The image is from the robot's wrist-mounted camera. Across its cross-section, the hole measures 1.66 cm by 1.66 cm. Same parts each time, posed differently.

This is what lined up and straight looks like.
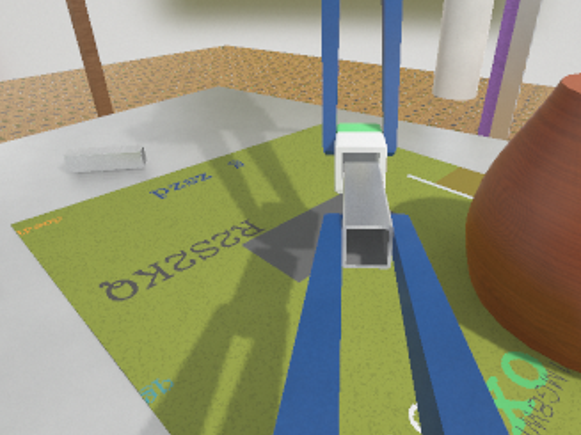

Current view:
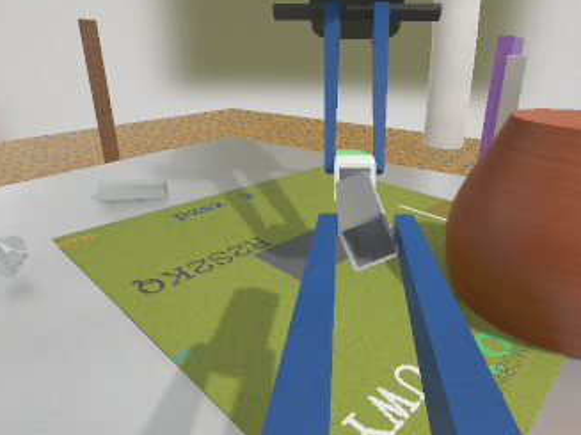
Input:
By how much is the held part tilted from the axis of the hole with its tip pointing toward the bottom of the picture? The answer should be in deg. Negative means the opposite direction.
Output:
0

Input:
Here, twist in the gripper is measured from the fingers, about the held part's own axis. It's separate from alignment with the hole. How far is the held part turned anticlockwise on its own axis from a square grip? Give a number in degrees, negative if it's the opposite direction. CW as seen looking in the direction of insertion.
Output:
+23

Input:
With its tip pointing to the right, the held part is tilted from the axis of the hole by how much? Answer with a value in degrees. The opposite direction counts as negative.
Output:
-2

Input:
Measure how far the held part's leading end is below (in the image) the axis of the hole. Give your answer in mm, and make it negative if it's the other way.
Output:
-8

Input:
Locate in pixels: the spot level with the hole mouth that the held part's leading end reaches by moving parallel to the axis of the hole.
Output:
(354, 167)
